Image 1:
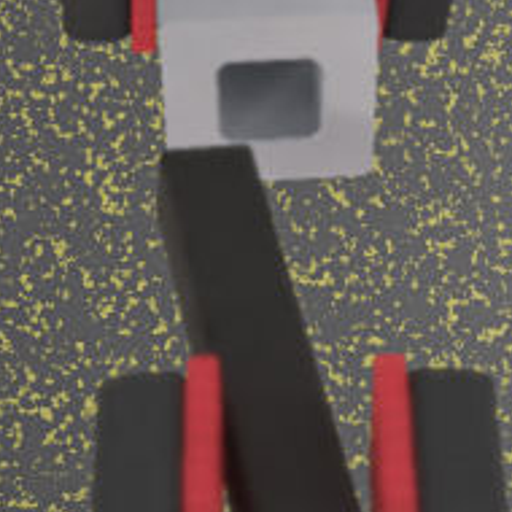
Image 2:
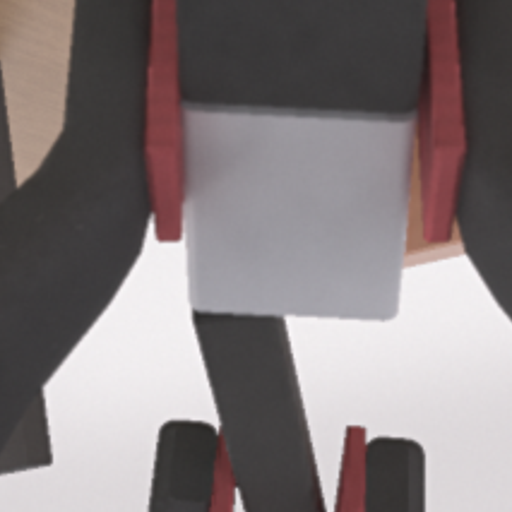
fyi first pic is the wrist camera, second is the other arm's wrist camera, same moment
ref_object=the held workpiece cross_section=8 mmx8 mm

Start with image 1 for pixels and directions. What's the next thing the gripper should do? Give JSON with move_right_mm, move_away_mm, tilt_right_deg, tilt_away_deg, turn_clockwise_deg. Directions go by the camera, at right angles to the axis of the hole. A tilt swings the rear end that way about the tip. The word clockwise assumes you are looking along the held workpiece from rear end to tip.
{"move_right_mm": 6.3, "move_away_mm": -0.6, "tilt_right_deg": -9, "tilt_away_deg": 0, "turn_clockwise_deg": -6}
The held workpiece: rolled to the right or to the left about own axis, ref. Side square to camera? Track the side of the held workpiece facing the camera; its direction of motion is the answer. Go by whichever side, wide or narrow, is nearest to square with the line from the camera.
right
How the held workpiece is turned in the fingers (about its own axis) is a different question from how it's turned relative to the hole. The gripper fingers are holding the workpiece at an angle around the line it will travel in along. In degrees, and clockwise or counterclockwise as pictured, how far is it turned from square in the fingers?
6 degrees, clockwise
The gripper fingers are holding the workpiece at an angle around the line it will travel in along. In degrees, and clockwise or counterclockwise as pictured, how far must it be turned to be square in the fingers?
6 degrees, counterclockwise
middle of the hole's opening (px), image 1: (270, 102)
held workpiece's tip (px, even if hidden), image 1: (202, 178)
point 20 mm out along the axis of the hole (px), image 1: (284, 265)
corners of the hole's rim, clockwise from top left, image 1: (216, 64), (321, 59), (321, 138), (220, 143)
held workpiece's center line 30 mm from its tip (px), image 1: (275, 444)
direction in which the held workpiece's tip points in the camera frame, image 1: [-0.21, -0.77, 0.60]
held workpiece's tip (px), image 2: (231, 285)
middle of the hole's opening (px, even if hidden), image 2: (298, 236)
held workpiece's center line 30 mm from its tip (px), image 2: (275, 465)
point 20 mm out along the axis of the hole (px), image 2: (294, 368)
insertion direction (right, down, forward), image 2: [0.01, -0.72, -0.69]
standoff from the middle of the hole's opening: 8.5 mm
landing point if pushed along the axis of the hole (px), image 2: (230, 225)
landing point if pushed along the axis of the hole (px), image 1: (199, 112)
